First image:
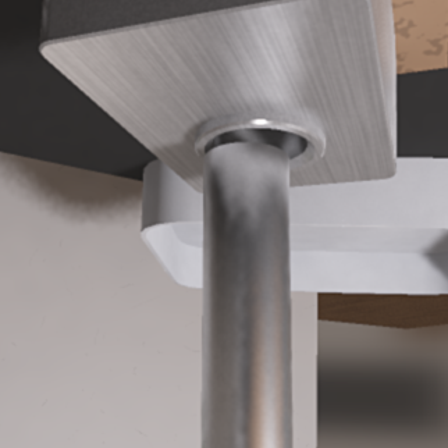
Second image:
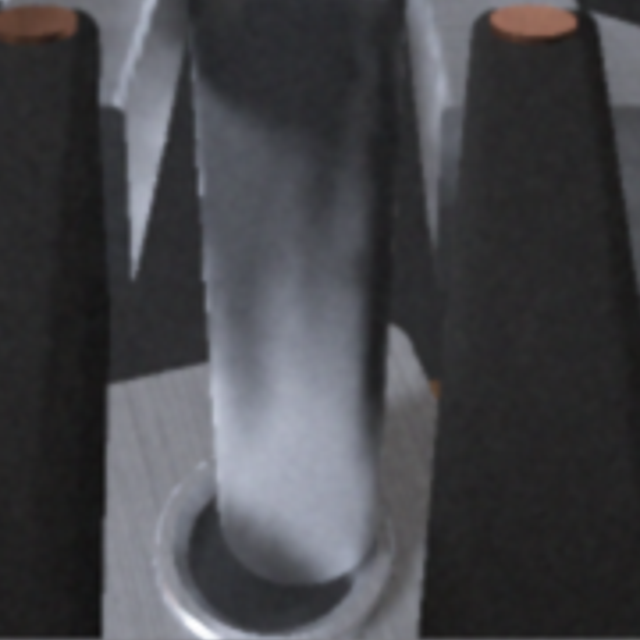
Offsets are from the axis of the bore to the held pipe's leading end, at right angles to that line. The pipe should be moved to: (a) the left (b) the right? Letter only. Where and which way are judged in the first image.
b

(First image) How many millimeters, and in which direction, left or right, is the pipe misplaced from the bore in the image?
2.5 mm, left

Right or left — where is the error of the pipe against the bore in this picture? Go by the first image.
Left

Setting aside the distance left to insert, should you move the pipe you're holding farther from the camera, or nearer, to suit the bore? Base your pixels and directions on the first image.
Nearer

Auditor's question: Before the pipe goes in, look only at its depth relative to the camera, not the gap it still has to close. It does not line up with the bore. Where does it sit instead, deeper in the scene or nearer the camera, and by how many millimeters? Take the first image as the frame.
Deeper in the scene, 3.1 mm

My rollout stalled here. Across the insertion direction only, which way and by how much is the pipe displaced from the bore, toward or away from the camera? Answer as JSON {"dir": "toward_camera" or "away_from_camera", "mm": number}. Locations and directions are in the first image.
{"dir": "away_from_camera", "mm": 3.1}
